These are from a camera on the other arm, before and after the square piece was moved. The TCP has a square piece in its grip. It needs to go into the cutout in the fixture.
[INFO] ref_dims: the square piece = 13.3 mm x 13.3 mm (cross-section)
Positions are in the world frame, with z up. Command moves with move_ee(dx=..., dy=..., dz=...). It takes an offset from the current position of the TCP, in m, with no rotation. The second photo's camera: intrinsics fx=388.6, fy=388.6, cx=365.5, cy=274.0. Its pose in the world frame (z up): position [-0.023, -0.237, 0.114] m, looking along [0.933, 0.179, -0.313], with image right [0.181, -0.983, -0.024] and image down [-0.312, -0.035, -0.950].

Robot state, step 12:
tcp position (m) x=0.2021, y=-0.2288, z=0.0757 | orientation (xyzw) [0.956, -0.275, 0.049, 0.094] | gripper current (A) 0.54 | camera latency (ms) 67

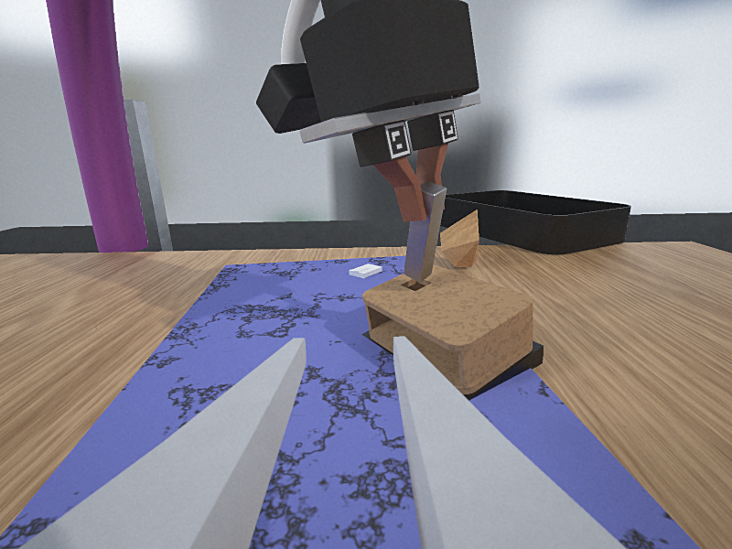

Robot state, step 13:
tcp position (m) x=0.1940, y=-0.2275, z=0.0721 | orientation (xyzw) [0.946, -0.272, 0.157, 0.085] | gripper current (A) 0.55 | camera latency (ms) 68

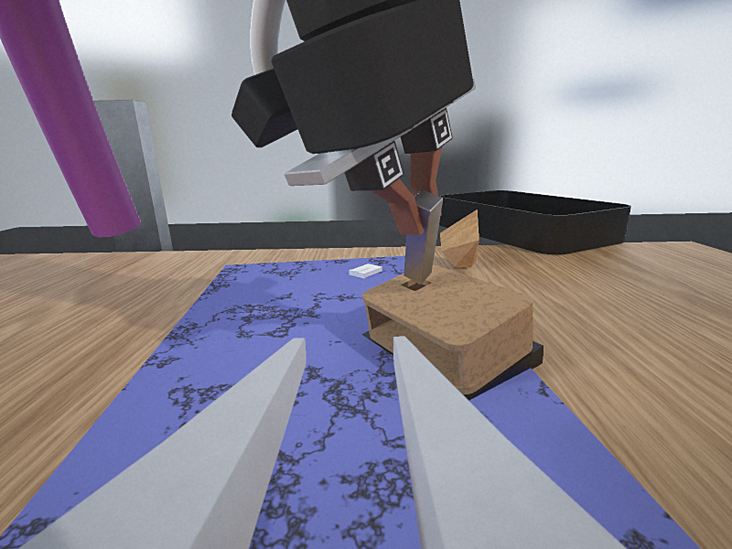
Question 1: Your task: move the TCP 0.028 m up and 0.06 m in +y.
move_ee(dx=0.0000, dy=0.0600, dz=0.0280)
